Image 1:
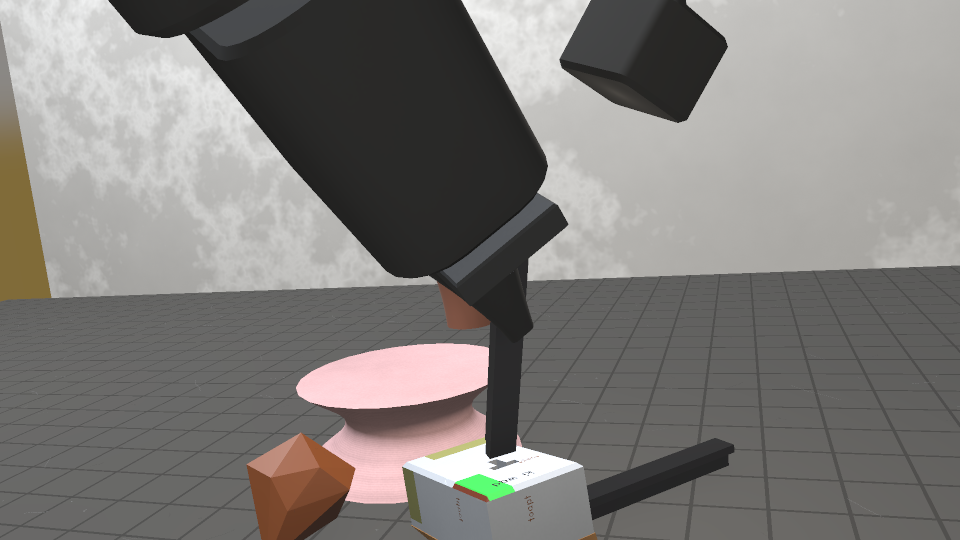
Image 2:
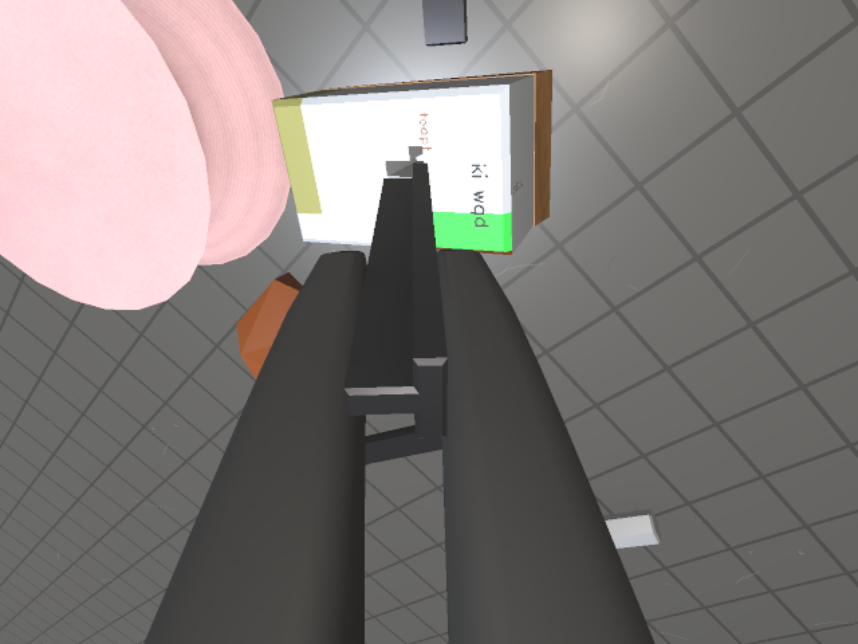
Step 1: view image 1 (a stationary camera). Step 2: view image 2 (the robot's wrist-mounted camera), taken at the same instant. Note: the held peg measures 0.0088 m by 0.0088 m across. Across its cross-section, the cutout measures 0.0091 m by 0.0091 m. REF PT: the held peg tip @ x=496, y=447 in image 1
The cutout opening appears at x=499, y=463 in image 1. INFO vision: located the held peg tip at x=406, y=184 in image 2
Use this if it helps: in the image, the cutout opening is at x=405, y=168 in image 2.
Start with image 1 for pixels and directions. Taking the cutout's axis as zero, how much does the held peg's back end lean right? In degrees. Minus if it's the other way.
10
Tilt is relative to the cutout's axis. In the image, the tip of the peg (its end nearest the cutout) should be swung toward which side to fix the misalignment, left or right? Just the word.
right
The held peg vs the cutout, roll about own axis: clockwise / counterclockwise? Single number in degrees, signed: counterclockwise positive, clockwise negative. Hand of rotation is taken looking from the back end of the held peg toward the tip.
-5
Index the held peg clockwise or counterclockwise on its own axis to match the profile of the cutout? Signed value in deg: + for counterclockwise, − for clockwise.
5
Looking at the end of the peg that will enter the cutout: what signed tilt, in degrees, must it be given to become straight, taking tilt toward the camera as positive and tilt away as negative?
23°
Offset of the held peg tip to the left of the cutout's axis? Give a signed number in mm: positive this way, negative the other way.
0
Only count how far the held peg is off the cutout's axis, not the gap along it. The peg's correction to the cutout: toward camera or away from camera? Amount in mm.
Away from camera, 3 mm.
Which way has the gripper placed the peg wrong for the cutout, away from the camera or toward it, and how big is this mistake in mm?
Toward the camera, 3 mm.
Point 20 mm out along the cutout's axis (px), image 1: x=488, y=399
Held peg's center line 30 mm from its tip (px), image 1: x=500, y=362
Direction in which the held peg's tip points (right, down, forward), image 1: [-0.03, 0.91, 0.42]
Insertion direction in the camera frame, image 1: [0.16, 0.99, 0.04]
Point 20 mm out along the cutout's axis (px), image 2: x=357, y=194
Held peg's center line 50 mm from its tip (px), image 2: x=400, y=302
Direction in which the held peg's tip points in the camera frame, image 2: [-0.03, -0.51, 0.86]
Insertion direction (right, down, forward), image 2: [0.39, -0.47, 0.79]
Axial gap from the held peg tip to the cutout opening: 6 mm
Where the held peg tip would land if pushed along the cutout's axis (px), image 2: x=417, y=177
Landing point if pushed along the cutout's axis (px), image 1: x=499, y=466
